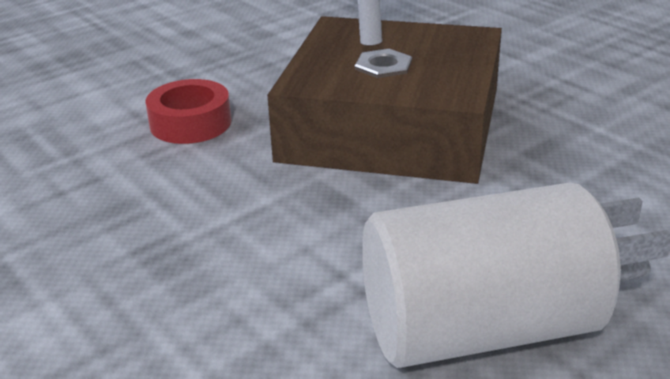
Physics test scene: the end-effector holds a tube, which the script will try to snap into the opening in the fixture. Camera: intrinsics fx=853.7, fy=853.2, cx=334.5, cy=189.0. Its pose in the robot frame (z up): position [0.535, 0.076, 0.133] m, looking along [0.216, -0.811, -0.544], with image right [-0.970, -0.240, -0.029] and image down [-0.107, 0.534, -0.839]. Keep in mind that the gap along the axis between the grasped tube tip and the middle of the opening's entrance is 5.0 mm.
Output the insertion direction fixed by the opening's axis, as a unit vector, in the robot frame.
[0.00, 0.00, -1.00]
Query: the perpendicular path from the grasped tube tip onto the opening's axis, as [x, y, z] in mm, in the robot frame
[-4.2, 1.8, 0.0]
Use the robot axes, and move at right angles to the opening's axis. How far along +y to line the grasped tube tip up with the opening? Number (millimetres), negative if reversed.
1.8
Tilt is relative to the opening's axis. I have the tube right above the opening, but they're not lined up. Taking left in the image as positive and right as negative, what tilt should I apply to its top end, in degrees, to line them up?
-3°
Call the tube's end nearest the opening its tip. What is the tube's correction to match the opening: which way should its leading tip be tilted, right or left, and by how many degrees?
Left, 3 degrees
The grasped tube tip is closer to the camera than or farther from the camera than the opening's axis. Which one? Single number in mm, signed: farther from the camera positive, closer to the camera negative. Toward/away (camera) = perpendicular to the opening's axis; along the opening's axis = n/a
2.6
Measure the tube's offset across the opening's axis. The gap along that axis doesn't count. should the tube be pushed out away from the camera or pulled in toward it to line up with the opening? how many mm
pulled in toward the camera, 2.6 mm
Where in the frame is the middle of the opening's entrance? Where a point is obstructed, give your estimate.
(383,60)
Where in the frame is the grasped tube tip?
(371,41)
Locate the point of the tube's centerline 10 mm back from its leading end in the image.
(369,9)
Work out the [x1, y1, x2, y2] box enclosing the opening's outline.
[369, 54, 397, 66]
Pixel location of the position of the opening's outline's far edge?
(383,54)
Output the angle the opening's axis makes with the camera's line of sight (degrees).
66°
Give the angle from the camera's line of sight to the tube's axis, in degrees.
71°
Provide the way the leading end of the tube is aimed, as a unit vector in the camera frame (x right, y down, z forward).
[0.07, 0.88, 0.48]
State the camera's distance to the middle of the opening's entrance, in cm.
26.2 cm
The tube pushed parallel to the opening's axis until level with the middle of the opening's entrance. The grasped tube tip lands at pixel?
(371,56)
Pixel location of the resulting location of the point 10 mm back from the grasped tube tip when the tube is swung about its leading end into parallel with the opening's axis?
(371,9)
